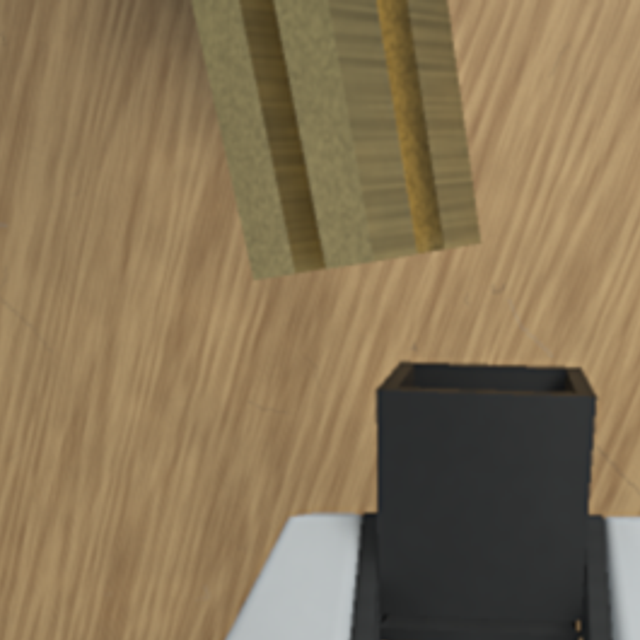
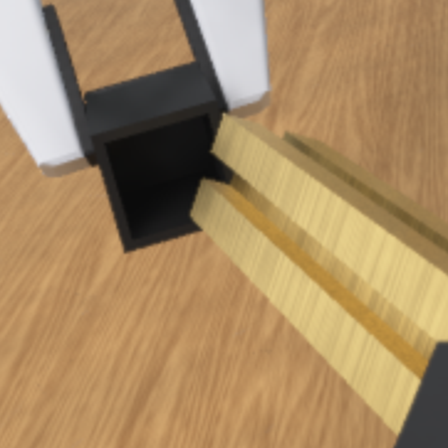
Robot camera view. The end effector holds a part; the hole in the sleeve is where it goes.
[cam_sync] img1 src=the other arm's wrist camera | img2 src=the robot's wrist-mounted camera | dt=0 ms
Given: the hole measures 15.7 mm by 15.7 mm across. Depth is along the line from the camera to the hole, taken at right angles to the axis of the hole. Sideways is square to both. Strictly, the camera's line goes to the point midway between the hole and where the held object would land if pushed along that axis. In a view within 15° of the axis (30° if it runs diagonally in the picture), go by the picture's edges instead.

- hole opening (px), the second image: (170, 177)
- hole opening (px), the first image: (488, 377)
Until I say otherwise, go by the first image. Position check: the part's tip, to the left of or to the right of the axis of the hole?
left
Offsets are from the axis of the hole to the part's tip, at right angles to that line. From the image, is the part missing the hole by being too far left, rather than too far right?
Yes
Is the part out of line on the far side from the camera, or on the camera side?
On the far side from the camera, 0.8 mm.
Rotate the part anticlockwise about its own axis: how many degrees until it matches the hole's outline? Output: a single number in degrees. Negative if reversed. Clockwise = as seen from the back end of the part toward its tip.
34
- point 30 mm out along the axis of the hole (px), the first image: (500, 16)
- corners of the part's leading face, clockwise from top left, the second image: (224, 113), (319, 140), (286, 240), (190, 216)
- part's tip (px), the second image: (255, 177)
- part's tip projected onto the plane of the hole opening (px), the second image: (244, 155)
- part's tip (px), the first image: (368, 261)
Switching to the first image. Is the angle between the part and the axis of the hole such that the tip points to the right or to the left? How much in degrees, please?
10 degrees right
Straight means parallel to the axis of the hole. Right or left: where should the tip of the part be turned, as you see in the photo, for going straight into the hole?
left
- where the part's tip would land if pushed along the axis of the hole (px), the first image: (370, 373)
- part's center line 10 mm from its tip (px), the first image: (347, 143)
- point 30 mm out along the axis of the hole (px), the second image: (195, 257)
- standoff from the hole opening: 10.1 mm
